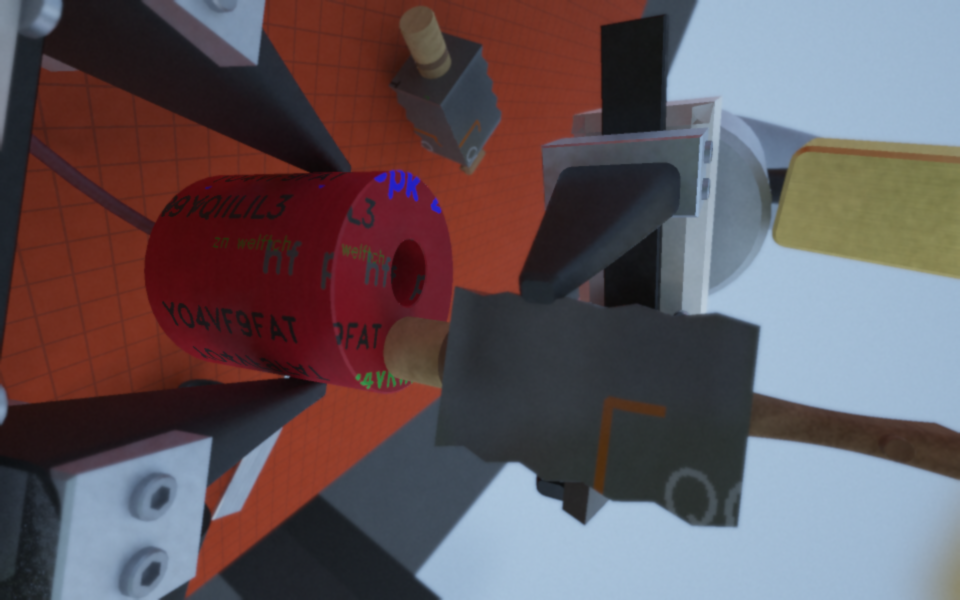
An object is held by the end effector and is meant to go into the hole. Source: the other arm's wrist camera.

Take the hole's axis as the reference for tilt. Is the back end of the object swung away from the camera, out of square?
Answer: No
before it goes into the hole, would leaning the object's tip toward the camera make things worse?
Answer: no
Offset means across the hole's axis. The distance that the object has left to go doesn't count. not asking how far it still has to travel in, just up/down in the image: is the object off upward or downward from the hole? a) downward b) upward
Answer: a
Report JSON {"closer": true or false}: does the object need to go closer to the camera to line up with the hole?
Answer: {"closer": false}
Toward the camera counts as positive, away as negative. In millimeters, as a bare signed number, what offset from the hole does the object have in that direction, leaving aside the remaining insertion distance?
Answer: 1.0
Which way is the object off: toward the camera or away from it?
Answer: Toward the camera, 1.0 mm.
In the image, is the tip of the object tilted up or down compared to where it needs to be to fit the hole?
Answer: up
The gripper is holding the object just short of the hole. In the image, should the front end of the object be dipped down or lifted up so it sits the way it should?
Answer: down
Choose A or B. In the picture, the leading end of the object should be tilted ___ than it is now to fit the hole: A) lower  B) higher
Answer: A
